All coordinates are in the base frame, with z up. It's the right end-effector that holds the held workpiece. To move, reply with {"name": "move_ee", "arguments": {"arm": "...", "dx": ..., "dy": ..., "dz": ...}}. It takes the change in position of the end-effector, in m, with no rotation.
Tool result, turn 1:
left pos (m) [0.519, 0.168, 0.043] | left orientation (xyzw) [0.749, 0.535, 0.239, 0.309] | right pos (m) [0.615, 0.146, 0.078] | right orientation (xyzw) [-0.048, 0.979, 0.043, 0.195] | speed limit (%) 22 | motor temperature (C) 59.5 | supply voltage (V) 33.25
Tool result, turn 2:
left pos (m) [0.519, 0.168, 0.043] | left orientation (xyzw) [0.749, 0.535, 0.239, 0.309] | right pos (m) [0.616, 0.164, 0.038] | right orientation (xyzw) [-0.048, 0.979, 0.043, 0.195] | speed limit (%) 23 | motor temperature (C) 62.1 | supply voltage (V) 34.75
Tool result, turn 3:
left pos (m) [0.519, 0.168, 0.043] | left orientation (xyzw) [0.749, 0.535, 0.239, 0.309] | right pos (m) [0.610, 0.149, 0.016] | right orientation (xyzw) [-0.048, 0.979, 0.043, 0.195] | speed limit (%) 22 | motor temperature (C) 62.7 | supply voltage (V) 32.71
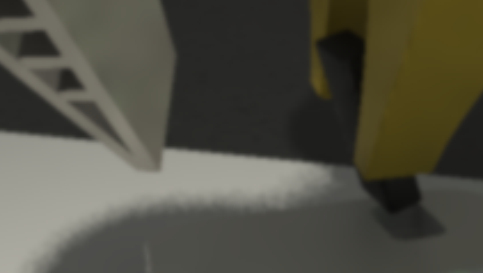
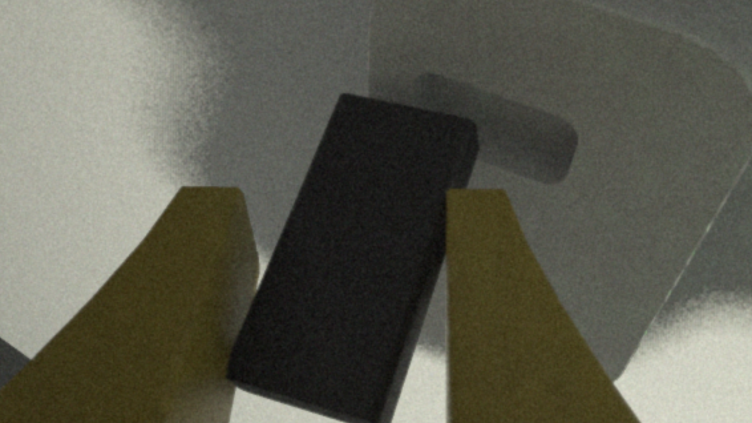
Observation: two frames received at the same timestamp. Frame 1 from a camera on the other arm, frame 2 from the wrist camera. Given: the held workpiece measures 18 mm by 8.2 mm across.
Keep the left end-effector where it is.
{"name": "move_ee", "arguments": {"arm": "left", "dx": 0.000, "dy": 0.000, "dz": 0.000}}
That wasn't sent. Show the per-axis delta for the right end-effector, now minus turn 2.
[-0.006, -0.015, -0.022]
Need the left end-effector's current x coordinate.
0.519 m
